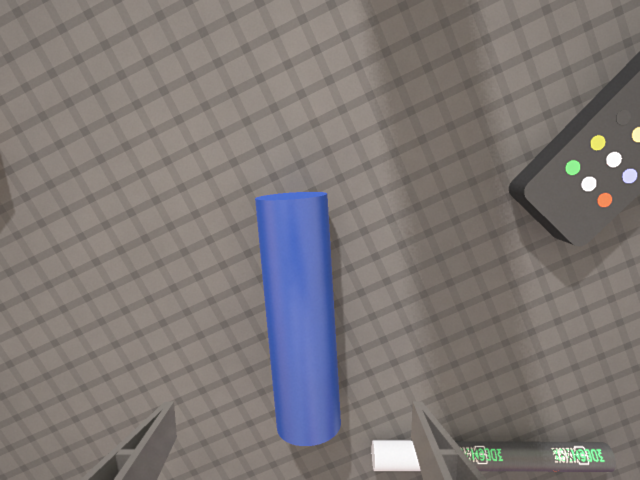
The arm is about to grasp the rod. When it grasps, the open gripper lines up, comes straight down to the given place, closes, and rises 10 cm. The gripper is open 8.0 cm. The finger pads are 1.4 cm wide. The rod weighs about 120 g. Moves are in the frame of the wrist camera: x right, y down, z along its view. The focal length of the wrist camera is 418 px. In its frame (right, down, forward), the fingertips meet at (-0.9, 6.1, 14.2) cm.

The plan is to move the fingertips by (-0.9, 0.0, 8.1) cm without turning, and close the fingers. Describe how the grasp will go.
It's held firmly, and lifts cleanly.

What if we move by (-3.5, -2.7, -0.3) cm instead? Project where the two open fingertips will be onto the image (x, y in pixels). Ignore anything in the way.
(67, 340) and (308, 340)

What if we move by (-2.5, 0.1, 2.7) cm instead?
(136, 394) and (334, 393)
